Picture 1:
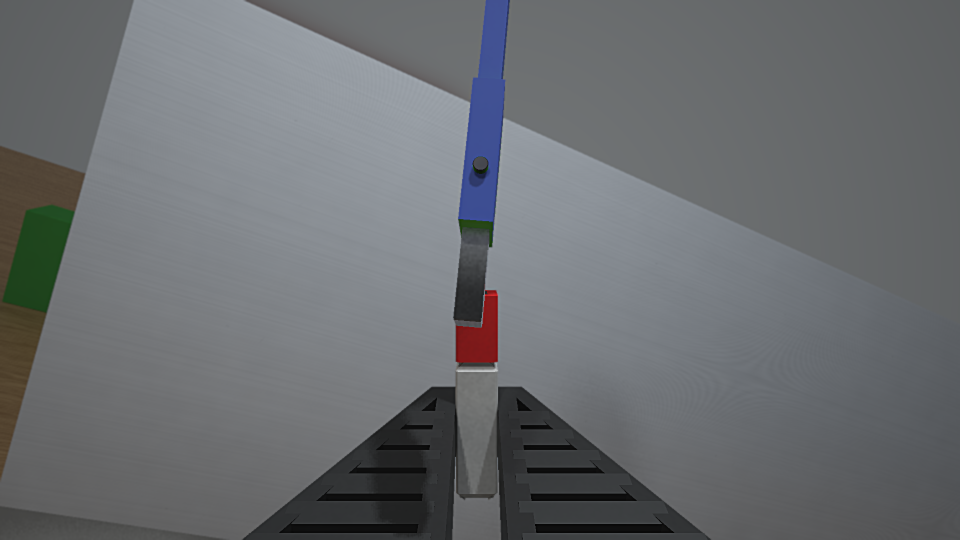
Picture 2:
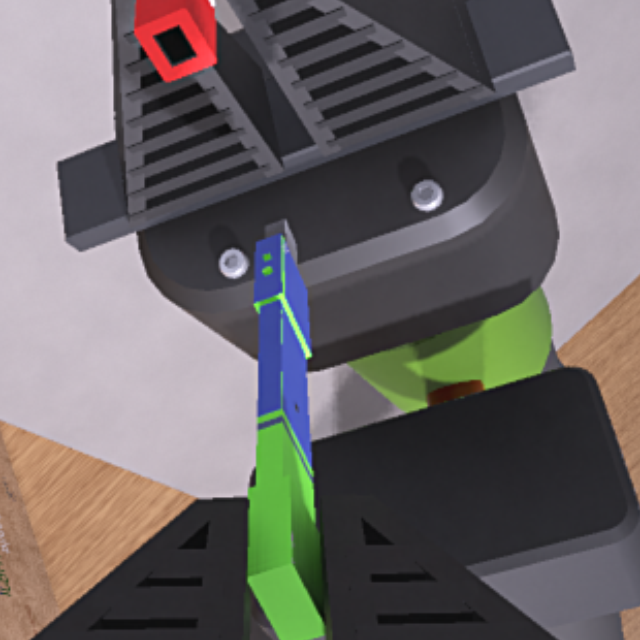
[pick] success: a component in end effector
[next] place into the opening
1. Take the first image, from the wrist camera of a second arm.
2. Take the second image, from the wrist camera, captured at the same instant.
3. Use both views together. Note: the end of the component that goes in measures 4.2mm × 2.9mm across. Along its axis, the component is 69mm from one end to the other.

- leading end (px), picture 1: [467, 323]
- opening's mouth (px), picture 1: [476, 292]
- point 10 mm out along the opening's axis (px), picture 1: [476, 233]
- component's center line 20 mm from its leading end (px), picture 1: [484, 150]
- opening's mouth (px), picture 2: [175, 46]
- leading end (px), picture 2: [281, 234]
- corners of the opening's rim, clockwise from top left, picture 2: [154, 36], [178, 26], [195, 55], [172, 65]
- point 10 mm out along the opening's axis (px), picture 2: [174, 97]
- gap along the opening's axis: 0.9 mm
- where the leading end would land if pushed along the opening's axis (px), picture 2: [280, 230]
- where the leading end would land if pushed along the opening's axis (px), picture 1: [467, 332]
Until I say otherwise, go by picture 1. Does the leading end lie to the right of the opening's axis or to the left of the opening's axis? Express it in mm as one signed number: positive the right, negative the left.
-1.1
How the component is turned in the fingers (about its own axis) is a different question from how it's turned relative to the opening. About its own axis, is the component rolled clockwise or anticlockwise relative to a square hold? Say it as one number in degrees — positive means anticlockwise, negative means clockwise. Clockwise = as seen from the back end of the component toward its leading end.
21
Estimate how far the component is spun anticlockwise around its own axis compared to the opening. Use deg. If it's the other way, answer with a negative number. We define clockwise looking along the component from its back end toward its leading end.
-2
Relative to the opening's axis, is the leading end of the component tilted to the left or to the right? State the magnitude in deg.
5 degrees left
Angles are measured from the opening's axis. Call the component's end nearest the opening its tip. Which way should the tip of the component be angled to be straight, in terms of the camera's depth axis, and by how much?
Away from the camera, 19°
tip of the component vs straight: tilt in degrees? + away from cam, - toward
-19°
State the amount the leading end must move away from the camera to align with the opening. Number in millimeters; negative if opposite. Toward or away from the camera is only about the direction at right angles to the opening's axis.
33.0
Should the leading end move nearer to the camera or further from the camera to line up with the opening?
further
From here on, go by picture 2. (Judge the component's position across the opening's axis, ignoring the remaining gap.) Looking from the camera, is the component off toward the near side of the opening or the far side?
Far side
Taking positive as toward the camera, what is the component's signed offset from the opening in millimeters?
-30.6 mm
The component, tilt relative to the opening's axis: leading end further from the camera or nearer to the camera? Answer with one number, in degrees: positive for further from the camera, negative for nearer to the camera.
19
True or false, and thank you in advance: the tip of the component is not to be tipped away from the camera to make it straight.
True
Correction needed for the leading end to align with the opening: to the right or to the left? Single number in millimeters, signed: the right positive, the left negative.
-12.4
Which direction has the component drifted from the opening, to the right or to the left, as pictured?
It has drifted to the right.
